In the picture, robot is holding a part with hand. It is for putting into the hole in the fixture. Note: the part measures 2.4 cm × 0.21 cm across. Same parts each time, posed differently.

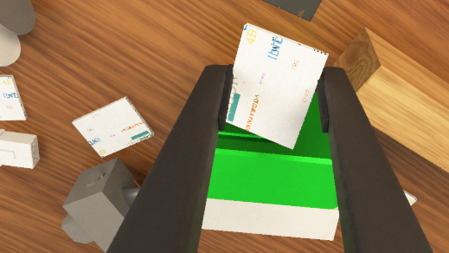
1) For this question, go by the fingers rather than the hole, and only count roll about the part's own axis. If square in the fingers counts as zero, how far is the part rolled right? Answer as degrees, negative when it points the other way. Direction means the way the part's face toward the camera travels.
-16

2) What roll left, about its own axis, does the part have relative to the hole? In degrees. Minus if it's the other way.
16

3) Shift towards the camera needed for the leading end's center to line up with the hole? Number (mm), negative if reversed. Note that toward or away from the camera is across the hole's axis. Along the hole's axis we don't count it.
-15.3

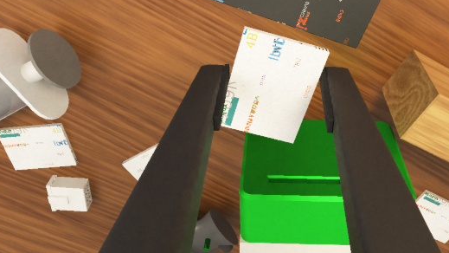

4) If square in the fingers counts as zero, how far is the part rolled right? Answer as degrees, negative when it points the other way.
1

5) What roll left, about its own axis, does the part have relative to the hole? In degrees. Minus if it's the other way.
-1

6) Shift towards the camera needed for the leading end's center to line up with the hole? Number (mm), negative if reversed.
-6.3

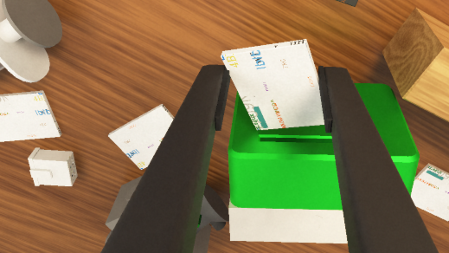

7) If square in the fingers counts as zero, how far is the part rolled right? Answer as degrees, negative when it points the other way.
-8

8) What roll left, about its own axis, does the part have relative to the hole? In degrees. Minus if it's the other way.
10

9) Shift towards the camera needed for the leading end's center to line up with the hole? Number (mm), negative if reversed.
1.3

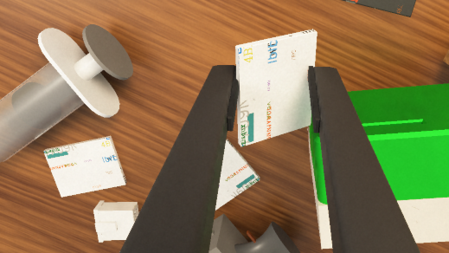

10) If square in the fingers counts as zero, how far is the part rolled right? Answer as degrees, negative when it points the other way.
29

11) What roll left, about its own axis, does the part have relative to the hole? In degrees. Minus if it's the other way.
-29

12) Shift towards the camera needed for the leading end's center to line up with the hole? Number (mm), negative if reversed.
-5.9

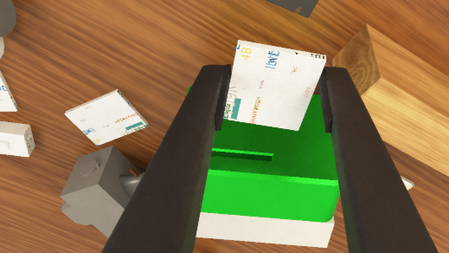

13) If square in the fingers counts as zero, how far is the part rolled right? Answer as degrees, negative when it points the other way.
-2

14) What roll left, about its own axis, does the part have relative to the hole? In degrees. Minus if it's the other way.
0

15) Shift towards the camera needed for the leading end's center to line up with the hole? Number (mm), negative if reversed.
0.0

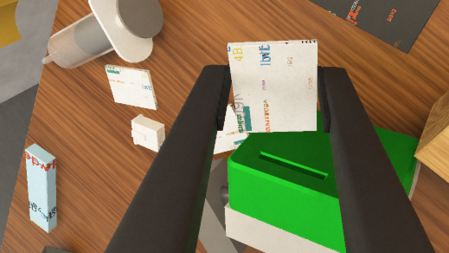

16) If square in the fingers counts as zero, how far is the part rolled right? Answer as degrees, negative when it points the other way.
0

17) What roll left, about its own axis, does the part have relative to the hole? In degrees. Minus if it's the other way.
-26

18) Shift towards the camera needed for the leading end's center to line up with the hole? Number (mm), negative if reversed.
-4.7

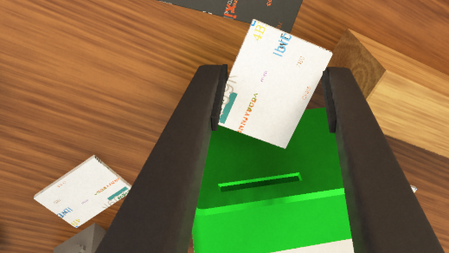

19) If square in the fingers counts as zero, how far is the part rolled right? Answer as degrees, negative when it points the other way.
6

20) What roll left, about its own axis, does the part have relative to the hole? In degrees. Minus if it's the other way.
10

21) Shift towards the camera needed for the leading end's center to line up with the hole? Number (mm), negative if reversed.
4.1

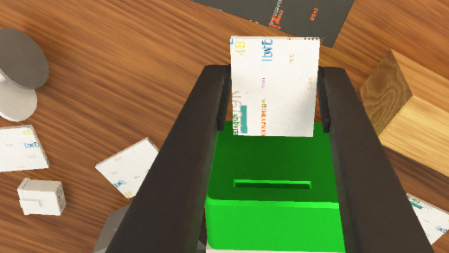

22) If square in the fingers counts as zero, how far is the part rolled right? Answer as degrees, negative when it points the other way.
0

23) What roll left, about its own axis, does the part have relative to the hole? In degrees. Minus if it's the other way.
0

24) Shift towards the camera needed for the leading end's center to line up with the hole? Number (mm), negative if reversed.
0.0
